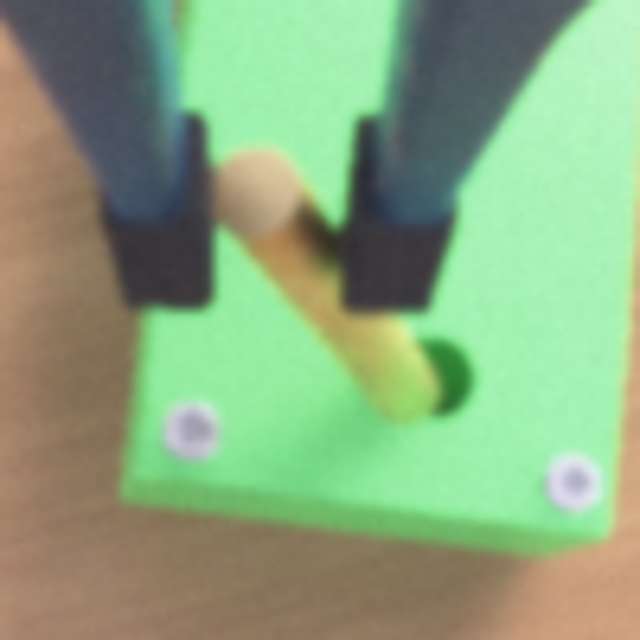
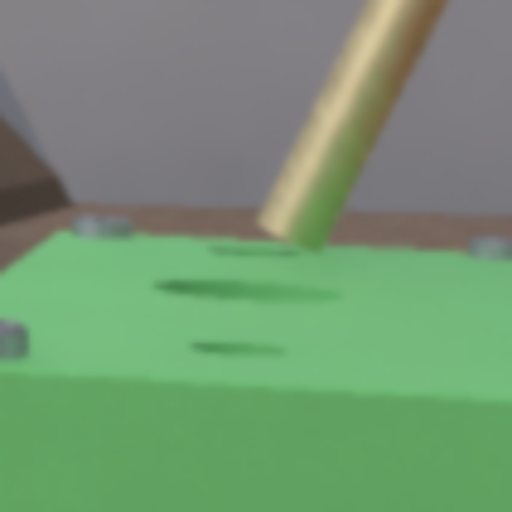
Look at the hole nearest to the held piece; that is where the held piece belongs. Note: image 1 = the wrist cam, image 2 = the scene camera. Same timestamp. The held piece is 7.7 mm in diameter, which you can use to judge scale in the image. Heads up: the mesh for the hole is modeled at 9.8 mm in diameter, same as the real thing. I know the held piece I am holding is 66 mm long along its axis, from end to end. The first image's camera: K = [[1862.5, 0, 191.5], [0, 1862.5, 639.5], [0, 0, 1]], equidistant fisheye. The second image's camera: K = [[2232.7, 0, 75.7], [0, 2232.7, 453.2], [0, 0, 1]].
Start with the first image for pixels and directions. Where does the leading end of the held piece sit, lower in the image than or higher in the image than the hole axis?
Lower
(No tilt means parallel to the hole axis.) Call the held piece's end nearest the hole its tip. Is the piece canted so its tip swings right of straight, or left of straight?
Right
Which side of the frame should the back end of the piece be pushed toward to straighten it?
Right
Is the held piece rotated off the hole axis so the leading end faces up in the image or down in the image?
Down
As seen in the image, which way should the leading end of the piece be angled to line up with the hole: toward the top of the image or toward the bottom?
top
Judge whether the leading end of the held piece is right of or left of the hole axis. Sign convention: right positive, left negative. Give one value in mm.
-3.8
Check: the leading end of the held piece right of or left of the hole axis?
Left
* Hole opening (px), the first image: [434, 377]
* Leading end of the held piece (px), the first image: [405, 391]
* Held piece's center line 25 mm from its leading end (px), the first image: [359, 331]
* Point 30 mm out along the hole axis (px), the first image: [505, 323]
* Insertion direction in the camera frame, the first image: [-0.10, 0.04, 0.99]
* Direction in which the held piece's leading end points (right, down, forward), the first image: [0.29, 0.11, 0.95]
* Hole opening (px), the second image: [253, 252]
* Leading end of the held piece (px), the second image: [288, 237]
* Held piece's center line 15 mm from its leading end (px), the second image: [352, 108]
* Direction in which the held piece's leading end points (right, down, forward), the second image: [-0.43, 0.87, 0.22]
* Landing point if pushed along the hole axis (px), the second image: [287, 252]
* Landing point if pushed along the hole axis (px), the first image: [402, 394]
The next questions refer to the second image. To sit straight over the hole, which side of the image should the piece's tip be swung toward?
Right
